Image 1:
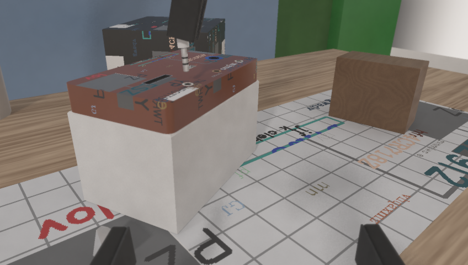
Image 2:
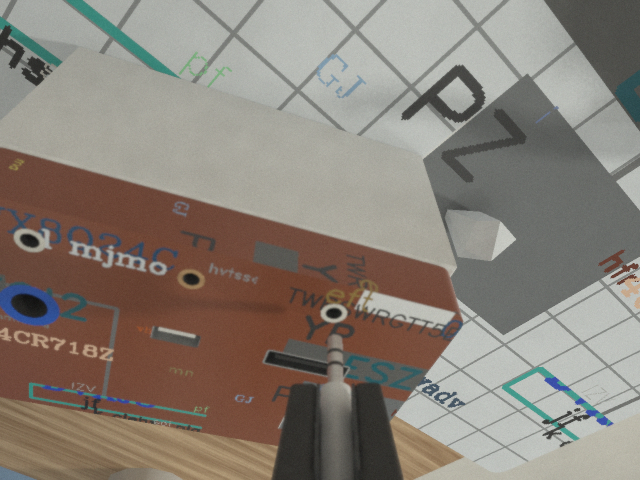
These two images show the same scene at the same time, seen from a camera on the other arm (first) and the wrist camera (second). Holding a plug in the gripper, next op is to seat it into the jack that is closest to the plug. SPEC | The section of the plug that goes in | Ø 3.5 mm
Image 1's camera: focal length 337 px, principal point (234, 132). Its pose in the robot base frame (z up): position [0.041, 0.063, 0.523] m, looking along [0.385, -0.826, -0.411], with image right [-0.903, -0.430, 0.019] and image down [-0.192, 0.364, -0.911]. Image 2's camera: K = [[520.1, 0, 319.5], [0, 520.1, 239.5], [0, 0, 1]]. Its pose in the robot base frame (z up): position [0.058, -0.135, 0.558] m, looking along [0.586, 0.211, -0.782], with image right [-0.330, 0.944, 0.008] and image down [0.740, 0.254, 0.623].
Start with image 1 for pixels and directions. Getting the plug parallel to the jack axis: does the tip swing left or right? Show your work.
Tip at (186, 71)
10 mm back along its center line: (184, 54)
If it were straight, that would be at (185, 54)
The difference has a component of 1.4 px left
At about 1.78 px/mm, that's 1.4 / 1.78 = 0.8 mm
Its back end leans asin(0.8 / 10) = 5° that way, so its tip points right
Answer: left
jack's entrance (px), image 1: (187, 84)
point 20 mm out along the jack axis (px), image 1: (186, 49)
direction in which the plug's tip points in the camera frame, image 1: [0.06, 0.92, 0.39]
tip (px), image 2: (334, 337)
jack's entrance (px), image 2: (333, 313)
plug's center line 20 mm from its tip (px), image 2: (336, 414)
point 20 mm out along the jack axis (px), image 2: (336, 379)
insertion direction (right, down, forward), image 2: [-0.01, -0.62, 0.78]
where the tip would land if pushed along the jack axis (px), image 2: (333, 314)
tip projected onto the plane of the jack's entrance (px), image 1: (186, 84)
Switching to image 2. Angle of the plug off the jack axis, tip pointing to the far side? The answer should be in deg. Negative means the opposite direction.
-5
